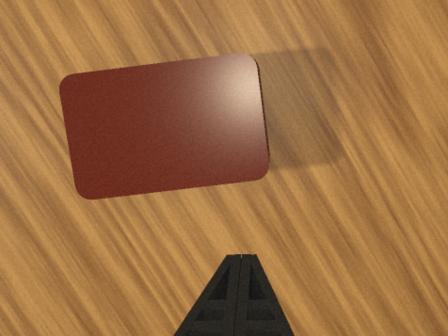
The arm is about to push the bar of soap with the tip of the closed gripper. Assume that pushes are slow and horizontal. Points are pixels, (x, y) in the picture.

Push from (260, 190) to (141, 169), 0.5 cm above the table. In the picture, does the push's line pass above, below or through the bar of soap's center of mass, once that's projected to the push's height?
Below it

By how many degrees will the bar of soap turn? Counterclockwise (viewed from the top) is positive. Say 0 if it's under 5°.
-9
